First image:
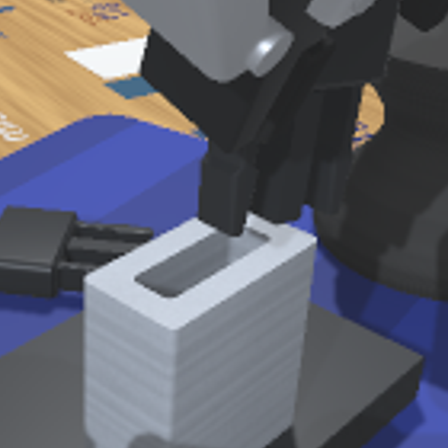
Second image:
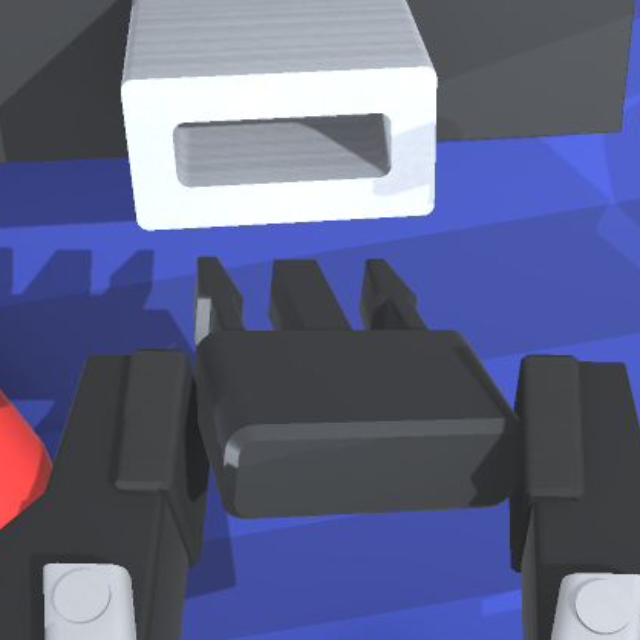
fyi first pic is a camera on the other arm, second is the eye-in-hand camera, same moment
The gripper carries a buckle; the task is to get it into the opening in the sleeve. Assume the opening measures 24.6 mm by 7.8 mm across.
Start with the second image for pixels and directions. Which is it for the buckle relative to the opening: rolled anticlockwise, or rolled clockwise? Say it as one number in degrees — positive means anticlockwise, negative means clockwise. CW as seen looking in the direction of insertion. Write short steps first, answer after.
Across its leading end, its midline runs from [195, 285] to [382, 286]
Matched to the opening, that would run from [195, 298] to [383, 273]
So it's rolled about 9° clockwise
Answer: -9

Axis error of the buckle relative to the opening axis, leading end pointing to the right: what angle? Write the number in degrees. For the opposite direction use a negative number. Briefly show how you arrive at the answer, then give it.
Leading end at [290, 285]
30 mm back along its center line: [358, 428]
If it were straight, that would be at [308, 441]
The difference has a component of 50.6 px to the right
At about 10.75 px/mm, that's 50.6 / 10.75 = 4.7 mm
Its back end leans asin(4.7 / 30) = 9° that way, so its leading end points to the left
Answer: -9

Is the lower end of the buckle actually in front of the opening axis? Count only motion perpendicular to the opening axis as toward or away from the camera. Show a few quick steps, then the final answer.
The second image: leading end at [290, 285], opening at [283, 150]
The first image: leading end at [269, 215], opening at [204, 258]
Let g be the gap along the axis, d the offset away from the second image's camera, and s the offset to the right in the second image
s ≈ -1.1 mm
In the second image it looks 14.6 mm out along the axis: 0.39 g + 0.92 d + 0.01 s = 14.6
In the first image it looks 6.5 mm out along the axis: 0.85 g - 0.29 d + 0.44 s = 6.5
Solving: g = 11.9 mm, d = 10.8 mm
Answer: No

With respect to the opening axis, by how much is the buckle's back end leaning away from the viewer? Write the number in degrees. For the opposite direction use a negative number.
-1

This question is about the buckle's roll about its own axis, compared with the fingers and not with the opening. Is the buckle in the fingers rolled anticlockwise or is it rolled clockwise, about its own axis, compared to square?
Clockwise
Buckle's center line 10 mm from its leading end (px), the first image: [281, 146]
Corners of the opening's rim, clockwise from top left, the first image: [129, 279], [234, 220], [274, 238], [170, 301]
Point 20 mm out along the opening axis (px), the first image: [213, 137]
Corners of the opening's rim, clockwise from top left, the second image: [171, 123], [391, 112], [391, 176], [178, 188]
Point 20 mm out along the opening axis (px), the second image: [293, 229]
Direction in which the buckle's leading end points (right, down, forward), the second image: [-0.26, -0.55, 0.80]
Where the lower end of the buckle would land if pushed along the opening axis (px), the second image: [285, 237]
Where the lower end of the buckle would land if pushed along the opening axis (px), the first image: [262, 288]
